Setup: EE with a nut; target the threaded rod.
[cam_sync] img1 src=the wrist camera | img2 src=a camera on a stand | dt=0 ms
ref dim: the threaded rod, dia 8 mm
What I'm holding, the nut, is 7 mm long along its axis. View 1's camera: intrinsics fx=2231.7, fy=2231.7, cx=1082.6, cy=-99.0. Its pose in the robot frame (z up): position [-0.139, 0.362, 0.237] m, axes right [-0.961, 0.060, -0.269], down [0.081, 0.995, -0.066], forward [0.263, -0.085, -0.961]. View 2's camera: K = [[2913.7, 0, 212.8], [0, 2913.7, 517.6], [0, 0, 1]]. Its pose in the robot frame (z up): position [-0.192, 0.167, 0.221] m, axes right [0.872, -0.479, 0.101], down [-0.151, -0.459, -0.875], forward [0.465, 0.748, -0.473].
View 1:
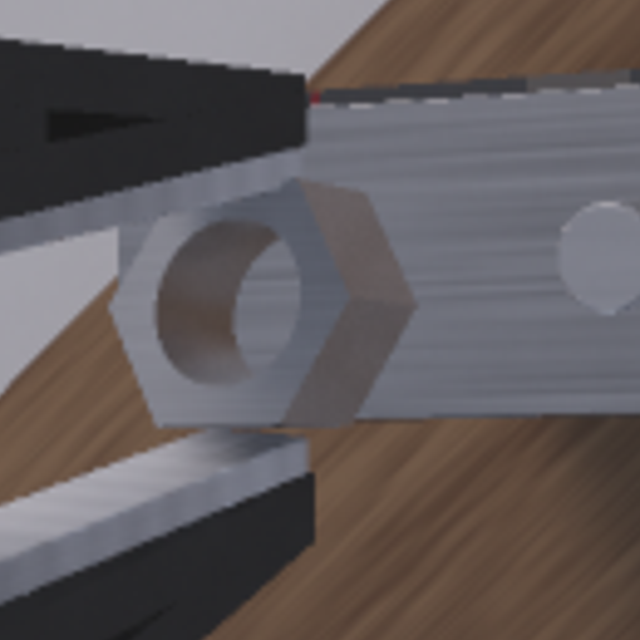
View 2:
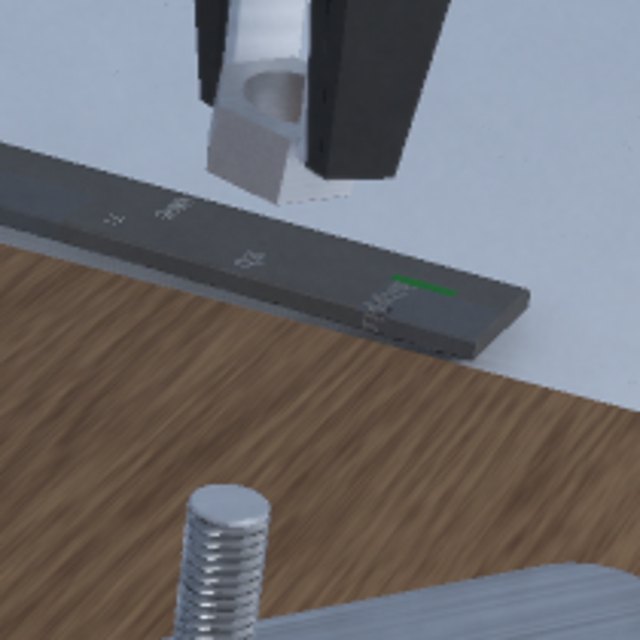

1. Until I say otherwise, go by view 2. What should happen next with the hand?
Tilt the nut's tail end 5 degrees left and 9 degrees away from the camera, pivoting on its leading end. Move the nut 0.8 mm left. Then push it straight on.
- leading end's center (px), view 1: [303, 310]
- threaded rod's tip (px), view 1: [605, 257]
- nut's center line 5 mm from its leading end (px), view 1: [248, 304]
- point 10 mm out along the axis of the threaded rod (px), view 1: [533, 270]
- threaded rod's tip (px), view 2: [229, 502]
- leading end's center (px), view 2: [278, 164]
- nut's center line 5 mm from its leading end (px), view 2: [289, 115]
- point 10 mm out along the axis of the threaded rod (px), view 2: [240, 406]
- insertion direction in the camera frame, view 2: [-0.10, 0.88, 0.47]
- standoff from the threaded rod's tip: 33.9 mm
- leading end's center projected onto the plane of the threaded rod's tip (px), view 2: [238, 501]
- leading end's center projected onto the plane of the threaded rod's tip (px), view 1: [593, 257]
